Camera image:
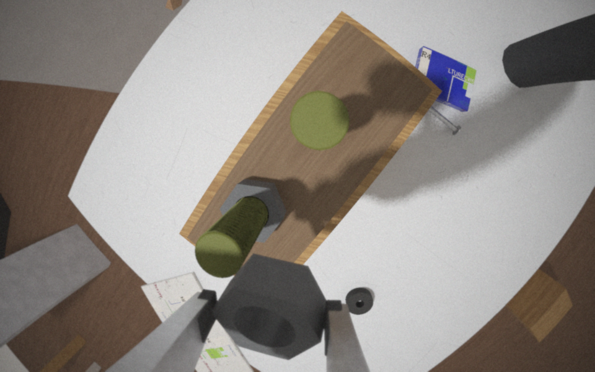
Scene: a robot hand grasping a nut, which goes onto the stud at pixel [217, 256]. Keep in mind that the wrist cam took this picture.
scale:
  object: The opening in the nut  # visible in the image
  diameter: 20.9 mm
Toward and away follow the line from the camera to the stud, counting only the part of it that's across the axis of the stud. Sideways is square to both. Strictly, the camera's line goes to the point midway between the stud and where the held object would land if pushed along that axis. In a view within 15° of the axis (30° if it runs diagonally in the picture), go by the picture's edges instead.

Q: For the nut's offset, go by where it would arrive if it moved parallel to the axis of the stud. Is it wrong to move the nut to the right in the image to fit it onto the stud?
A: Yes

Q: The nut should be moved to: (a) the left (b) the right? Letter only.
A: a

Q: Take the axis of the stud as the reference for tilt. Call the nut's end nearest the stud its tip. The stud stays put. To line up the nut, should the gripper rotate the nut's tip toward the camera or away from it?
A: Rotate the tip 15° away from the camera.

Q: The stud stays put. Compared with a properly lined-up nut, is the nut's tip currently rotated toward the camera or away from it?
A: The tip is rotated 15° toward the camera.

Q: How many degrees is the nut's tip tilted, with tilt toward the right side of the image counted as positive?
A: 3°

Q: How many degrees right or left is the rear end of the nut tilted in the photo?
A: 3° left.
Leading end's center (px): (278, 292)
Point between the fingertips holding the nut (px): (270, 308)
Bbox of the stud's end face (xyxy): [195, 234, 240, 277]
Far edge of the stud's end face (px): (210, 274)
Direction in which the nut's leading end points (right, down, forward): [0.22, -0.39, 0.89]
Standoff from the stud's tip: 5 mm
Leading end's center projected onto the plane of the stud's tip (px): (279, 285)
